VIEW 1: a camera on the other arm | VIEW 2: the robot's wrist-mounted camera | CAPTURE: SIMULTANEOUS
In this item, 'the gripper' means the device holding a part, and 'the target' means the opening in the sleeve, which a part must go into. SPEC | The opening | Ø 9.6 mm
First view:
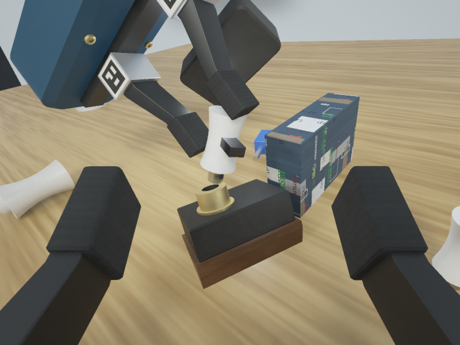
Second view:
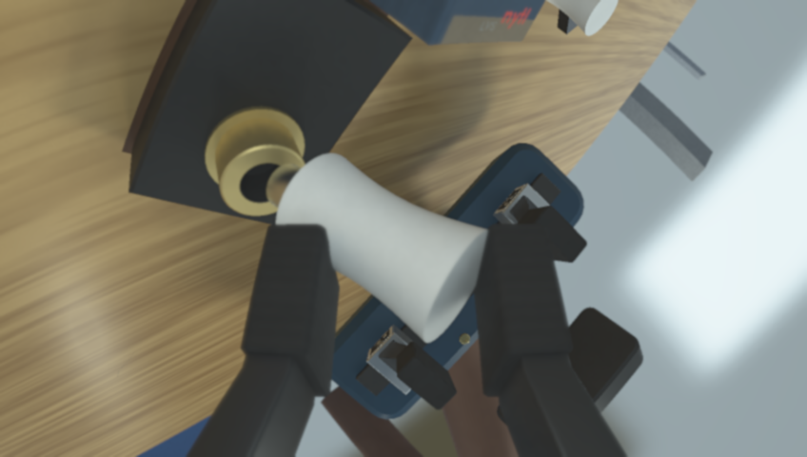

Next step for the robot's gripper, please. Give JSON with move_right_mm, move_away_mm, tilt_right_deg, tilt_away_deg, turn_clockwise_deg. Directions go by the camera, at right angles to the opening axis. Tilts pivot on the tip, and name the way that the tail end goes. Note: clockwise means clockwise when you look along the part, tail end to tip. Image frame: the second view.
{"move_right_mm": -3.3, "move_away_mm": 1.5, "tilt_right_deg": -29, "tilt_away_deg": 0, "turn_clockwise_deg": 0}
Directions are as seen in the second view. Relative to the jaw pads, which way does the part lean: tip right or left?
Left
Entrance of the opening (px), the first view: [210, 187]
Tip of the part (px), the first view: [215, 180]
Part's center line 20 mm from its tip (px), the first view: [221, 145]
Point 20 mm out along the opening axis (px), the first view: [199, 152]
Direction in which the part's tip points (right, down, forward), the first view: [-0.20, 0.88, 0.43]
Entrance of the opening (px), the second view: [264, 183]
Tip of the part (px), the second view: [283, 184]
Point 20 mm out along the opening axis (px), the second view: [289, 261]
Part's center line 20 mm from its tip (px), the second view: [365, 232]
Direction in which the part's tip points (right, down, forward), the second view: [-0.80, -0.44, 0.40]
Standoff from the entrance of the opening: 3.5 mm
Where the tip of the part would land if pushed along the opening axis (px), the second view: [278, 172]
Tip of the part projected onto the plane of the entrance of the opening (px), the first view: [216, 186]
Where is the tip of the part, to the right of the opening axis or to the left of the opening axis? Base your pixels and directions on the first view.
Right
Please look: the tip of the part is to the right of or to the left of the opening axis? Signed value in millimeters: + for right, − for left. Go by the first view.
3.6
